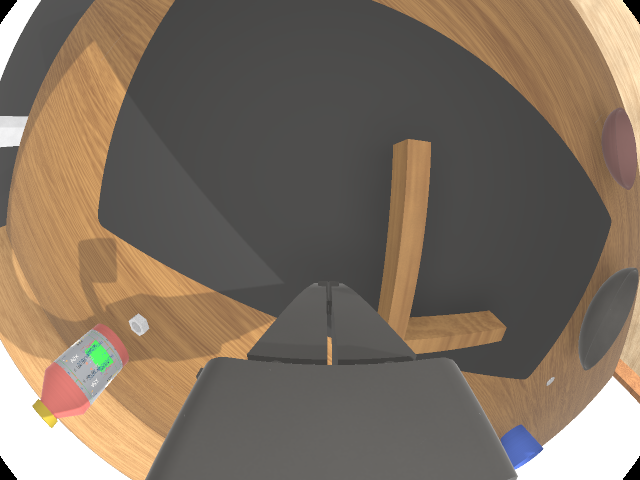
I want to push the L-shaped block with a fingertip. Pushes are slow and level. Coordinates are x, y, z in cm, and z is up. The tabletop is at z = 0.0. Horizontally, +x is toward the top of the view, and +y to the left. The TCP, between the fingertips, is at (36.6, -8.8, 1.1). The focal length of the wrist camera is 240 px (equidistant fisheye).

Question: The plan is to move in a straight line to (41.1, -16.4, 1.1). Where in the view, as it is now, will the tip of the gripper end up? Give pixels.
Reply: (439, 224)

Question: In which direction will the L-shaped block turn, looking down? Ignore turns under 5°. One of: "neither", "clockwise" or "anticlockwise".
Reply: clockwise
